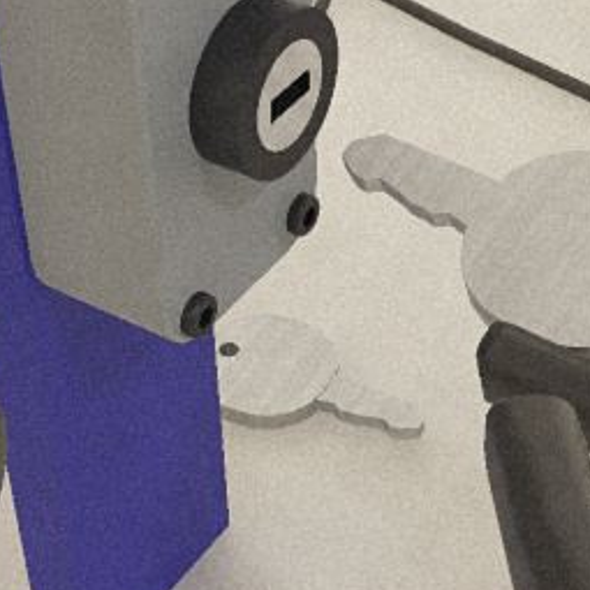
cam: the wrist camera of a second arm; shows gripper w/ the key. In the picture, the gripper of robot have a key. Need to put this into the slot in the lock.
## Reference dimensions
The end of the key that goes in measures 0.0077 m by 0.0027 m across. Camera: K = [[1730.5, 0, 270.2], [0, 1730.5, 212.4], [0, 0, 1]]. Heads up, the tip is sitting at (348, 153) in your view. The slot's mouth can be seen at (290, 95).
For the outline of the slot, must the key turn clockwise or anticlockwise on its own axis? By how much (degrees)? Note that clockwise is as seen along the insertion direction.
clockwise, 17 degrees
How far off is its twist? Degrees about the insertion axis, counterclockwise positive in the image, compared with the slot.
+17
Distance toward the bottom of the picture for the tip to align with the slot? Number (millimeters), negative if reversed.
-4.3
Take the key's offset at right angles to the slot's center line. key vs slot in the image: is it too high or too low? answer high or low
low
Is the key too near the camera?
No
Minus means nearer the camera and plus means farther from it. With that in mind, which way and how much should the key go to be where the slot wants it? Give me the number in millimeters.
-10.8 mm
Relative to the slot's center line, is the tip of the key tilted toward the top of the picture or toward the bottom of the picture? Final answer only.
up
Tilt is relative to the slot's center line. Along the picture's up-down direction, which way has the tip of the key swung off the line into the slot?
Upward
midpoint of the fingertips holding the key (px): (560, 245)
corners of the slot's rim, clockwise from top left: (269, 101), (308, 67), (309, 90), (270, 124)
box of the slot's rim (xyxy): [269, 67, 309, 124]
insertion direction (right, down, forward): [-0.83, -0.32, 0.46]
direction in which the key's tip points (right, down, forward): [-0.80, -0.37, 0.48]
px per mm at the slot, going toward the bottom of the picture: 8.5
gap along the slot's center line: 4.5 mm
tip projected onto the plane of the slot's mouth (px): (317, 142)
